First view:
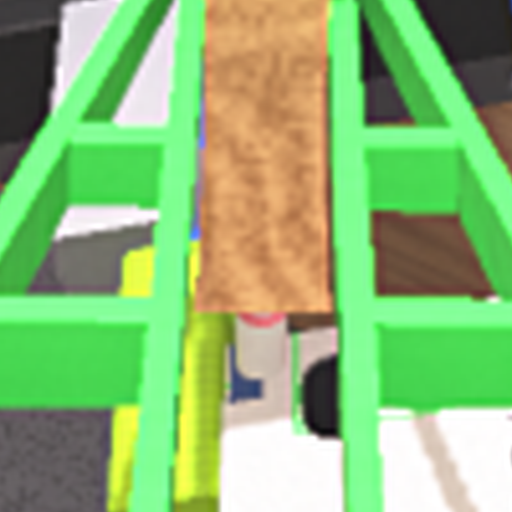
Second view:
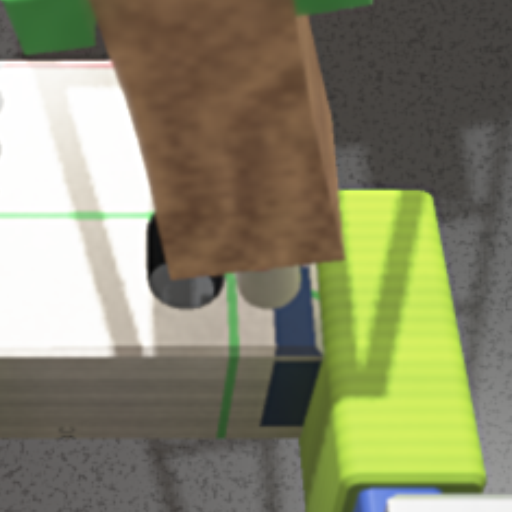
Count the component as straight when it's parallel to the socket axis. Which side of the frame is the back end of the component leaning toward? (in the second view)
Left
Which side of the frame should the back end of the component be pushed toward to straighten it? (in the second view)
Right
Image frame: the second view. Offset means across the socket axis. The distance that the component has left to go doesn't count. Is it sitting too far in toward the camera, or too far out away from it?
Too far in toward the camera
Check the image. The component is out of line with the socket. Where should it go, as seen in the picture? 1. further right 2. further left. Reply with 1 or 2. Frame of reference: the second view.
2
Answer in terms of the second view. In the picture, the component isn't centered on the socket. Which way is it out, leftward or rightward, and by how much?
Rightward, 6.4 mm
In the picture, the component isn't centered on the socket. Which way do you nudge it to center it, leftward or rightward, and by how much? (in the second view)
Leftward, 6.4 mm
